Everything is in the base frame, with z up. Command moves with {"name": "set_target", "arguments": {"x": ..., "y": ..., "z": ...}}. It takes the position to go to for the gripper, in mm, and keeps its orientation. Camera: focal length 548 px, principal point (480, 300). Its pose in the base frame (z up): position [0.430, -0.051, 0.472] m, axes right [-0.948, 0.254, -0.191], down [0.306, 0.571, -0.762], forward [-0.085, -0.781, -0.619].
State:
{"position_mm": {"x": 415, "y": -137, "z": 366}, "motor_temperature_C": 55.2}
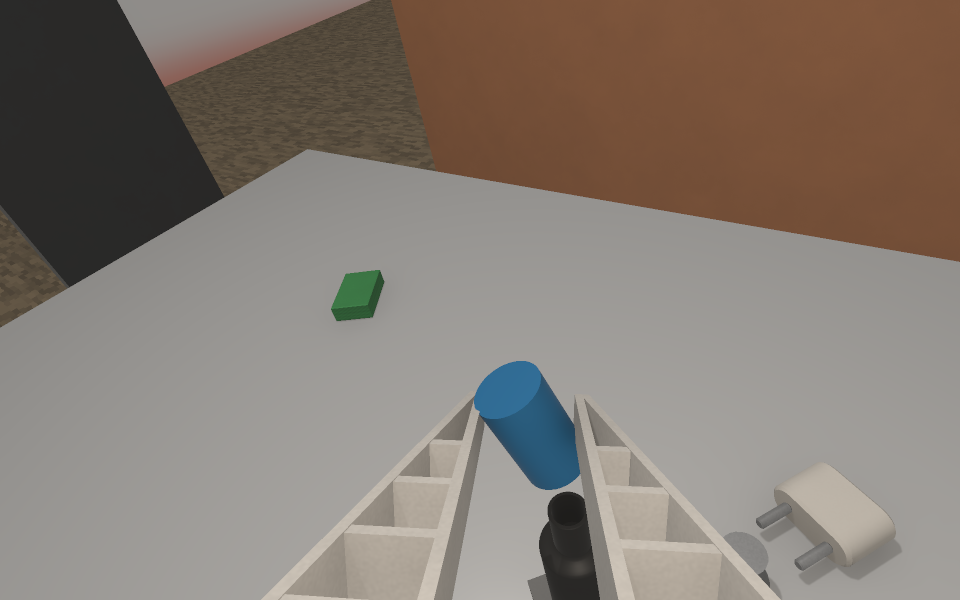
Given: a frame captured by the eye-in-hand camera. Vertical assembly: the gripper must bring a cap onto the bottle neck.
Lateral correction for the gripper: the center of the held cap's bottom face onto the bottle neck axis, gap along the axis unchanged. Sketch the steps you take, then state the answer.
Now at {"x": 415, "y": -137, "z": 366}
Move by {"x": 0, "y": 3, "z": 0}
x: 415 + 0 = 415
y: -137 + 3 = -134
z: 366 + 0 = 366
Final answer: {"name": "set_target", "arguments": {"x": 415, "y": -134, "z": 366}}
